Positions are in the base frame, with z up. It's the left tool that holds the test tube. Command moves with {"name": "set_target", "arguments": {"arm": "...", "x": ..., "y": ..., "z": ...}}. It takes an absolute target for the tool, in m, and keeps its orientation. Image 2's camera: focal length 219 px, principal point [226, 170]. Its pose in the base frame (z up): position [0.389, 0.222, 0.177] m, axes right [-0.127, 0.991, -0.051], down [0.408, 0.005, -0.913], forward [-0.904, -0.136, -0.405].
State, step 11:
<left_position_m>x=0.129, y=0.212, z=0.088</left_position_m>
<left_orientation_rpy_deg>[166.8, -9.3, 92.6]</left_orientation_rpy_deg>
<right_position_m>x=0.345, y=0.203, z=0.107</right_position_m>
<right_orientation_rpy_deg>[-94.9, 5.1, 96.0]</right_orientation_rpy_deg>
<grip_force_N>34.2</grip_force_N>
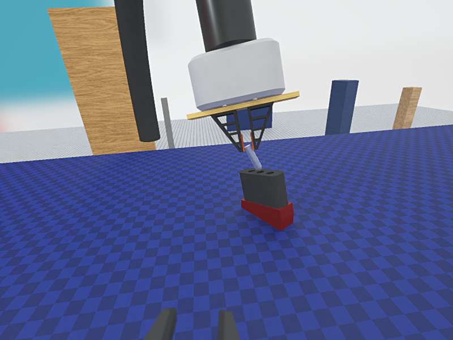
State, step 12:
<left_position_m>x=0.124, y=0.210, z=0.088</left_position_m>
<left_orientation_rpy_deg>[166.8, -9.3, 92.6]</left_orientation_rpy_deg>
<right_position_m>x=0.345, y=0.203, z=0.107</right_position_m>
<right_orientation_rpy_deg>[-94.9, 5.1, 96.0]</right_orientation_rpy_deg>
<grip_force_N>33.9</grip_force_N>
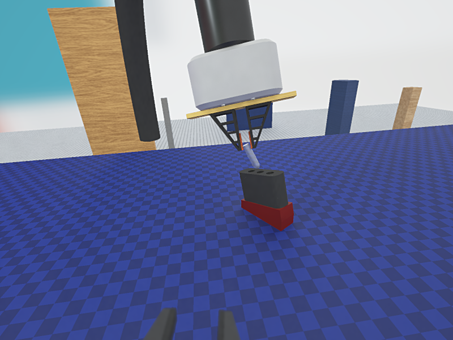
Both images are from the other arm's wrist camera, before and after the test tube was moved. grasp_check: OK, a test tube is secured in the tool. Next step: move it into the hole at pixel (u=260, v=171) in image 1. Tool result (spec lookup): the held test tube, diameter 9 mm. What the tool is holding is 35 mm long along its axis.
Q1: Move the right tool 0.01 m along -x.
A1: {"name": "set_target", "arguments": {"arm": "right", "x": 0.335, "y": 0.203, "z": 0.107}}
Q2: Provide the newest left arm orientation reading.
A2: [166.8, -9.3, 92.6]
